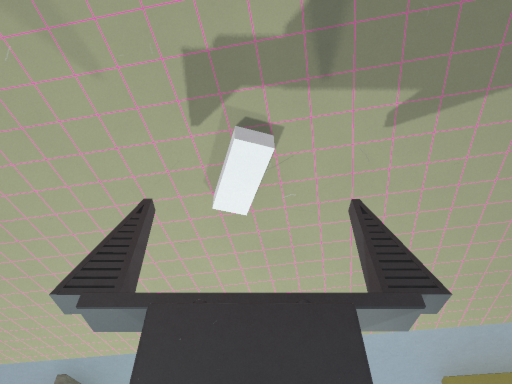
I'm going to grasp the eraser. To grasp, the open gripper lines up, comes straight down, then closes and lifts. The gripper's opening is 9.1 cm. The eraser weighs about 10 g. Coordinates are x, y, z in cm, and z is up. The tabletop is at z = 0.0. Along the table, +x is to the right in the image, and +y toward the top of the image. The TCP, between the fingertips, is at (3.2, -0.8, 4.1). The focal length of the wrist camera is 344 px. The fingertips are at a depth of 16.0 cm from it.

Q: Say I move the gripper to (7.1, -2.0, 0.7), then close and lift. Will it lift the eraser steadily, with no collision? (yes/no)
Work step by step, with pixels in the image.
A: Open fingertips: (240, 174) and (402, 174)
Their height above the table: 0.7 cm
Way in: a finger hits the eraser at (239, 174).
Answer: no
